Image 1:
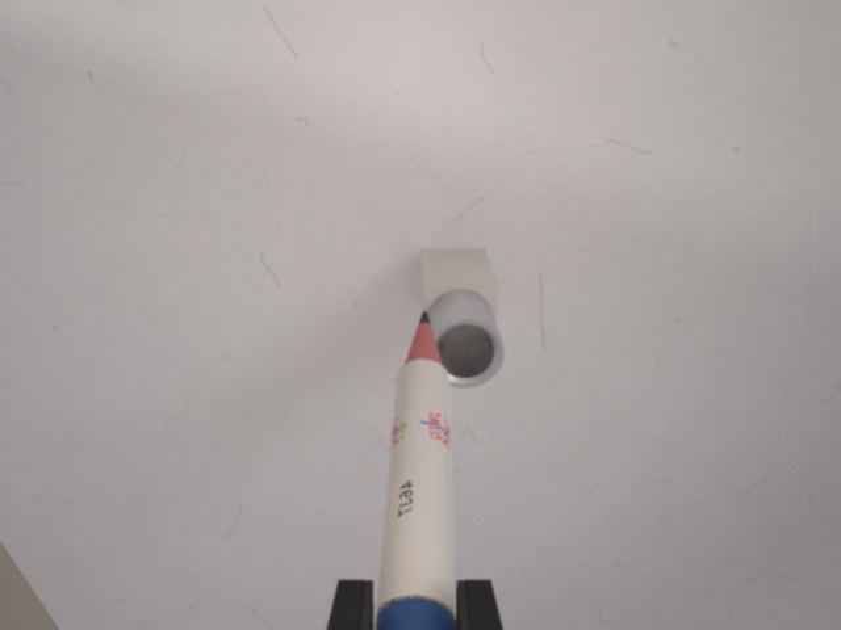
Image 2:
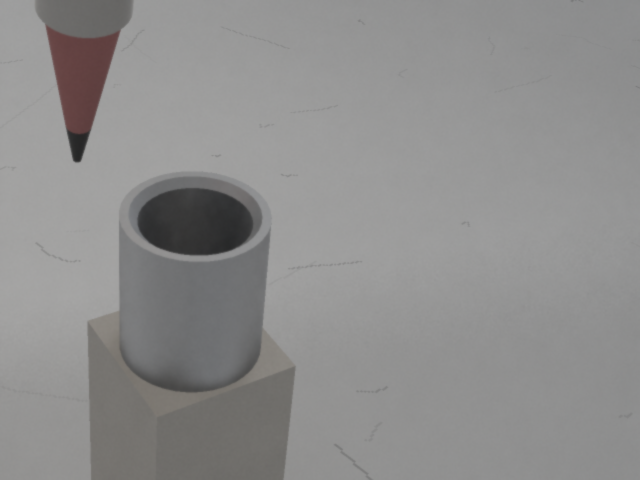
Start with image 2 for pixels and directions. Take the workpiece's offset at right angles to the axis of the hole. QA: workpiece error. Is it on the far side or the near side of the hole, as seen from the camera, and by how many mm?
Far side, 10 mm
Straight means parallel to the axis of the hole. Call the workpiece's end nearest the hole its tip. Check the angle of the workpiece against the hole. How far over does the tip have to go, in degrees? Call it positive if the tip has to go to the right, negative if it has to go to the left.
+3°
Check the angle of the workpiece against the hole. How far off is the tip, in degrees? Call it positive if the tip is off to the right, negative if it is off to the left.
-3°
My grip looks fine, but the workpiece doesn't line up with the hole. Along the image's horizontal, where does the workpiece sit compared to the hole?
To the left of it.
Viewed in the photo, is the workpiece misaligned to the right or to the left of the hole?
Left
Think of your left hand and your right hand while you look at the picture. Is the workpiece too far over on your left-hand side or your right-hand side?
It's too far over on the left-hand side.
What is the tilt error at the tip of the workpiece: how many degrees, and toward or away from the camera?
11° away from the camera
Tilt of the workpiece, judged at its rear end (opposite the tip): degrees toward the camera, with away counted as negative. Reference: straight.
11°
